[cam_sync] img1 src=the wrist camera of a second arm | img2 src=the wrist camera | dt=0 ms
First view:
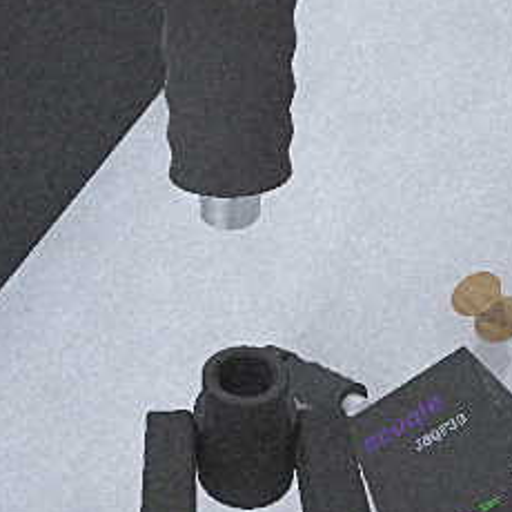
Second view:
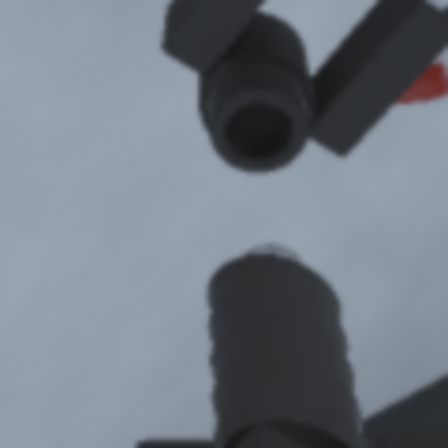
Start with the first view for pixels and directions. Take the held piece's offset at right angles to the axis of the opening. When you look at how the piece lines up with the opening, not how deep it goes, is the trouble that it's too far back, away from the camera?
Yes
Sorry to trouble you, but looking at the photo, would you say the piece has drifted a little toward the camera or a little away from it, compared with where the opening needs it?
away
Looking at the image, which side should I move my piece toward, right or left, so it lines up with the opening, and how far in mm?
Right, 2 mm
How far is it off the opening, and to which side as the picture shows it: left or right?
2 mm to the left
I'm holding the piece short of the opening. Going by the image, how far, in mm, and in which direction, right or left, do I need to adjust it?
2 mm, right
